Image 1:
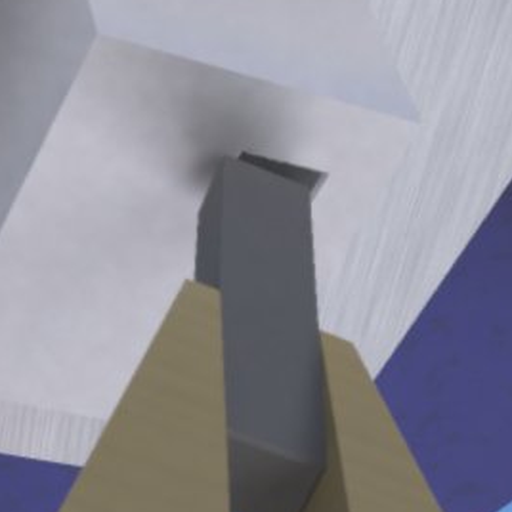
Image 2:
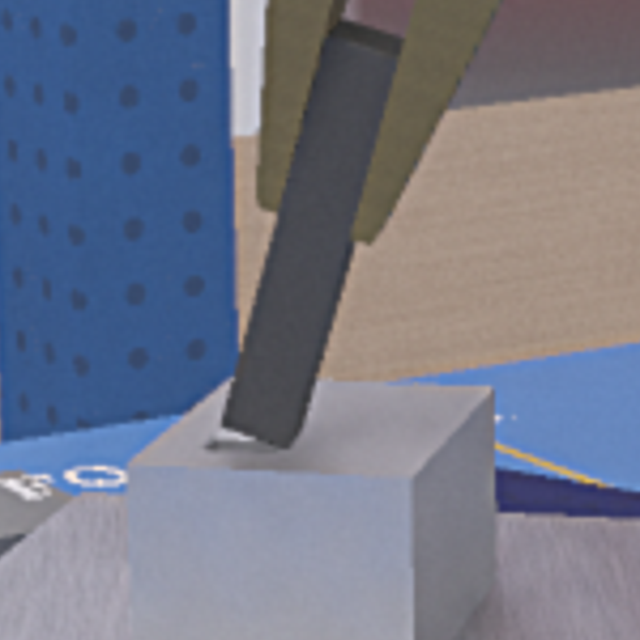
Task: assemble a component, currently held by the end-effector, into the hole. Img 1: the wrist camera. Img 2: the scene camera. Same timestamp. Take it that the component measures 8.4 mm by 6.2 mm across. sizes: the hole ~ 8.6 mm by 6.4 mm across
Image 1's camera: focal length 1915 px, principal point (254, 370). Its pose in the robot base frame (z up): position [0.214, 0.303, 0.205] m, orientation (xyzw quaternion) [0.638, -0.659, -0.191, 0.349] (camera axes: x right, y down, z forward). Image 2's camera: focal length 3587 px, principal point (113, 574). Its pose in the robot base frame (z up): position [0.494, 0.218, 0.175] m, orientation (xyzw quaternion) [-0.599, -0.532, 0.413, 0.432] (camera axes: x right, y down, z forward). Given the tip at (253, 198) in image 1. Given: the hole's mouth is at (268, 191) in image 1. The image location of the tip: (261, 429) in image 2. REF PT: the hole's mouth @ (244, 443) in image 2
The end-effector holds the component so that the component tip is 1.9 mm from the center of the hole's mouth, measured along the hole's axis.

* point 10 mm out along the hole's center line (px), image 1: (292, 262)
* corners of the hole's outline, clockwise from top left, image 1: (242, 154), (323, 175), (292, 226), (212, 207)
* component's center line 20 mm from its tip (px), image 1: (253, 294)
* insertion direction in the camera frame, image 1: [-0.22, -0.70, 0.68]
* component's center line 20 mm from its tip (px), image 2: (303, 276)
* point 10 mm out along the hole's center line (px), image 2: (242, 358)
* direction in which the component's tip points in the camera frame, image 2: [-0.22, 0.83, 0.52]
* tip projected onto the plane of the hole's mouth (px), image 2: (261, 444)
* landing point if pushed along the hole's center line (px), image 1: (249, 185)
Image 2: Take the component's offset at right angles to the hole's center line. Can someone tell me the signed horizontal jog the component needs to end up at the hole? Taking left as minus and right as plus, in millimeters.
-1.9 mm
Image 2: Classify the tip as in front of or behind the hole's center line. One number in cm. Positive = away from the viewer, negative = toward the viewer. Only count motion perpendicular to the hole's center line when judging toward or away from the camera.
-0.07
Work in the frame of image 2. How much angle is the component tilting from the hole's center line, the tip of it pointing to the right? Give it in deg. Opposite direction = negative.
-15
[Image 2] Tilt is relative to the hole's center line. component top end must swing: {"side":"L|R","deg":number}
{"side":"L","deg":15}
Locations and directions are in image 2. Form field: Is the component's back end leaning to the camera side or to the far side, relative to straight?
The back end leans 15° to the camera side.
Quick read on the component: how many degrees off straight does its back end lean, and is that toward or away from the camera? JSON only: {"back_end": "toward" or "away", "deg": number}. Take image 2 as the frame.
{"back_end": "toward", "deg": 15}
